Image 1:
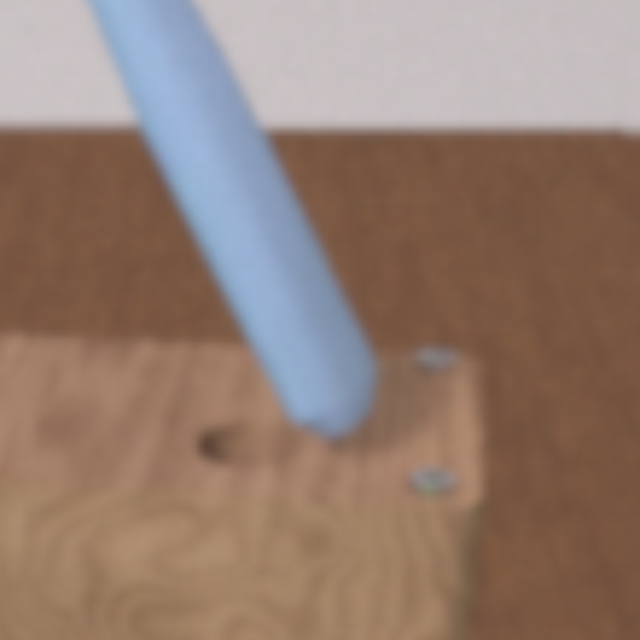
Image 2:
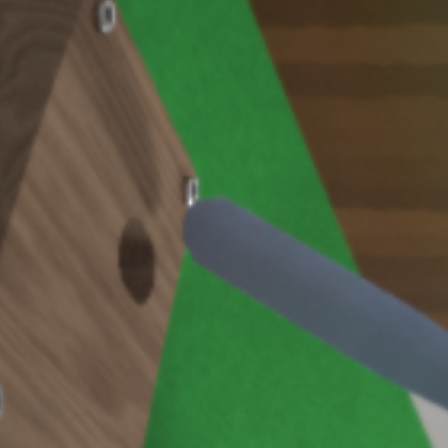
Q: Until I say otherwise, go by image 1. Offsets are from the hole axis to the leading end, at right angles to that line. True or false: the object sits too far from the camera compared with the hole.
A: False
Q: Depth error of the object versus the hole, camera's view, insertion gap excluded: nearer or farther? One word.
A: nearer
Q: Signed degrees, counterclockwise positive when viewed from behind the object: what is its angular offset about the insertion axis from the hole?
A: -29
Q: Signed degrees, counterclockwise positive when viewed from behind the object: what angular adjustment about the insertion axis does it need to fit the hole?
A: +29
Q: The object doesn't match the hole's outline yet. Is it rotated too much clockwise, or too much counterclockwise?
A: It's rotated too much clockwise.
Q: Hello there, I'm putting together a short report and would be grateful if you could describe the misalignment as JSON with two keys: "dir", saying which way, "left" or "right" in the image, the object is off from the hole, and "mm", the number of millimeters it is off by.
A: {"dir": "right", "mm": 11}
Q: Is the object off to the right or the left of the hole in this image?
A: The right
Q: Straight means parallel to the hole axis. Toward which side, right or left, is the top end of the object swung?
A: left
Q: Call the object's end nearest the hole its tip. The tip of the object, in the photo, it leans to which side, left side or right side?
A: right
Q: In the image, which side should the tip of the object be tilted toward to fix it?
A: Left
